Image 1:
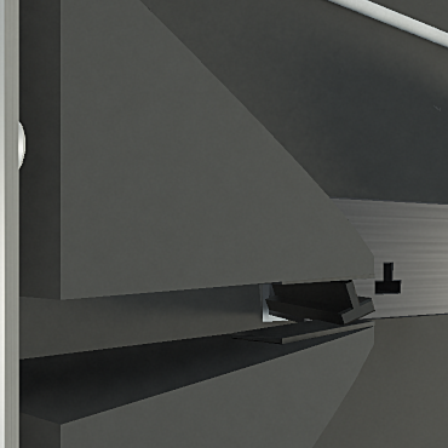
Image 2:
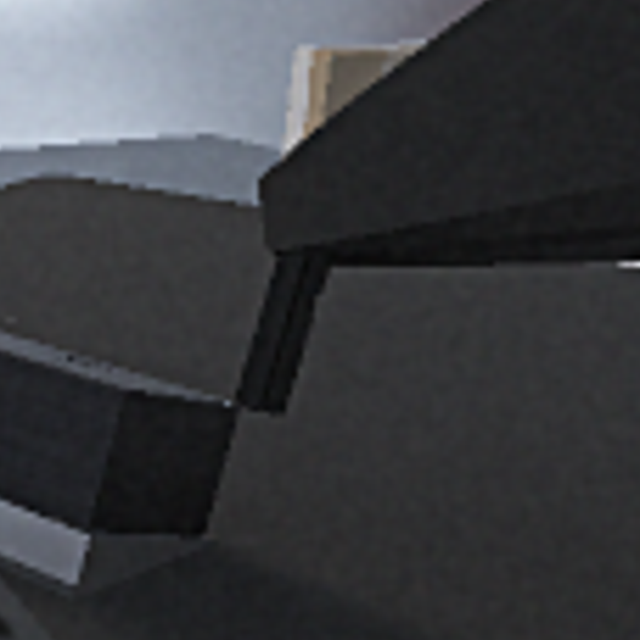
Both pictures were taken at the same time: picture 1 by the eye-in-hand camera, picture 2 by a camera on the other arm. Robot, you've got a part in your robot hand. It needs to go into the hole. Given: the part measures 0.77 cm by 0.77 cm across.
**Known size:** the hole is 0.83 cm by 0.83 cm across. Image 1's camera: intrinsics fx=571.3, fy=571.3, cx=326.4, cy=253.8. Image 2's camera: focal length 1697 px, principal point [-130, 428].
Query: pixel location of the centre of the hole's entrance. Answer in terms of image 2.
[80, 361]
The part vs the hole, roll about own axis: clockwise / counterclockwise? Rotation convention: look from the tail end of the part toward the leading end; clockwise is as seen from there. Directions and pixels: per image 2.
Counterclockwise
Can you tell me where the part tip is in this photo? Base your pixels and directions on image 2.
[255, 410]
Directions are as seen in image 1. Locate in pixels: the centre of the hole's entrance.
[388, 278]
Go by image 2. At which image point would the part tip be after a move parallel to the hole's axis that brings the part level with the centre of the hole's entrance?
[254, 413]
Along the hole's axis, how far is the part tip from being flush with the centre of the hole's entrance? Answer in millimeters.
0.6 mm
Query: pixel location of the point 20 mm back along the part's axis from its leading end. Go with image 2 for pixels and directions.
[292, 286]
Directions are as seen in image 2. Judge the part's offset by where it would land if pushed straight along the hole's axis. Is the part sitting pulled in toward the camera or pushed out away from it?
Pulled in toward the camera, 17.1 mm.
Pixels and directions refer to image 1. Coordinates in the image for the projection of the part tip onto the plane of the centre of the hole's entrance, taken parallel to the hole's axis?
[275, 288]
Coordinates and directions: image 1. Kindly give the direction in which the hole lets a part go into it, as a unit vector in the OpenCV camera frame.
[-0.49, -0.02, 0.87]
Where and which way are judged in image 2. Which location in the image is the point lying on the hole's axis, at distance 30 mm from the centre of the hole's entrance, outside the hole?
[126, 188]
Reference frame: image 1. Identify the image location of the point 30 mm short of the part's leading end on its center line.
[335, 297]
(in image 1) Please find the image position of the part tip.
[277, 289]
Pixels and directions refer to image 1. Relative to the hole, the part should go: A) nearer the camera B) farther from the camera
B
